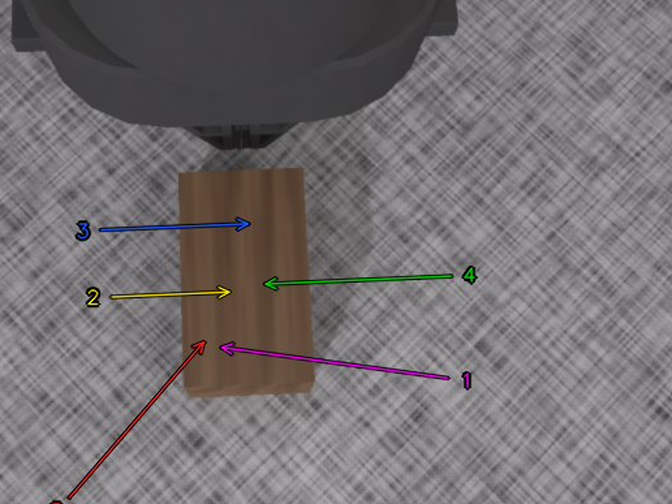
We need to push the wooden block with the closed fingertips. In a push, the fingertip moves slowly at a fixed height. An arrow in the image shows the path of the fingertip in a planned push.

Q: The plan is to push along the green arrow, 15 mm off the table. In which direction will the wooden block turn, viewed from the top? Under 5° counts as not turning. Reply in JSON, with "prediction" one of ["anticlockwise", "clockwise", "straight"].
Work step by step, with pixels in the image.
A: The push goes from [451, 276] to [265, 284].
In the image, it goes mostly left.
The center of mass is at [245, 285].
The push's line passes through the center of mass.
Pushing left, through the center of mass, slides it with almost no turn.
Answer: {"prediction": "straight"}
